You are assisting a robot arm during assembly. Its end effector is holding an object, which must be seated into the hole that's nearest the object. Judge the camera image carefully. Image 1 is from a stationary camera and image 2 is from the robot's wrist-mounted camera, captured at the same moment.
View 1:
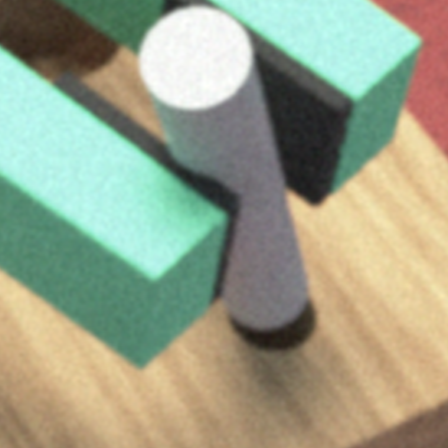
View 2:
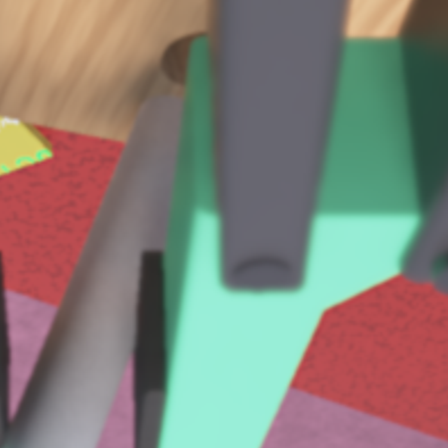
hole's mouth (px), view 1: (272, 314)
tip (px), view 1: (264, 287)
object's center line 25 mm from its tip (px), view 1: (240, 207)
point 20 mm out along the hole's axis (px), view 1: (297, 210)
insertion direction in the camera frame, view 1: [0.06, 0.59, 0.80]
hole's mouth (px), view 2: (201, 60)
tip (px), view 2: (176, 123)
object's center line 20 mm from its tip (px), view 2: (120, 264)
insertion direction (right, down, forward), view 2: [0.00, -0.94, 0.35]
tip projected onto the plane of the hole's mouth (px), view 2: (174, 61)
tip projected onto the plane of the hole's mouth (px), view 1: (254, 332)
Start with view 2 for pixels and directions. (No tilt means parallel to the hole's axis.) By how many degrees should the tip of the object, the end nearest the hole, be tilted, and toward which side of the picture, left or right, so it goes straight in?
20° to the left
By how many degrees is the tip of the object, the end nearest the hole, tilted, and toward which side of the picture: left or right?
20° to the right
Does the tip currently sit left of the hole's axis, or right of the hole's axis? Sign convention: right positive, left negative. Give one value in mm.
-3
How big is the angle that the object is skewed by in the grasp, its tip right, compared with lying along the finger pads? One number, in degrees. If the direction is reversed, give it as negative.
+20
